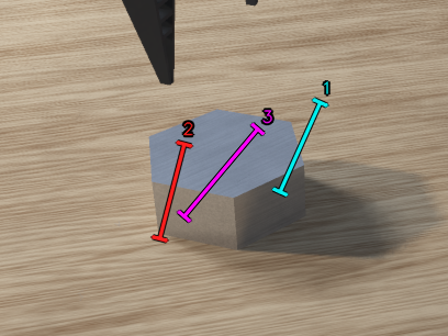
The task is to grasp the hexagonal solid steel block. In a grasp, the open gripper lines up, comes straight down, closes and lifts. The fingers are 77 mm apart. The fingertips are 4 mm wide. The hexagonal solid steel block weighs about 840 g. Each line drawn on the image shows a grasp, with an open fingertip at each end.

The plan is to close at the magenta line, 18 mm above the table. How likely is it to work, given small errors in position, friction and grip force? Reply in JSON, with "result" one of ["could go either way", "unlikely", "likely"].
{"result": "likely"}
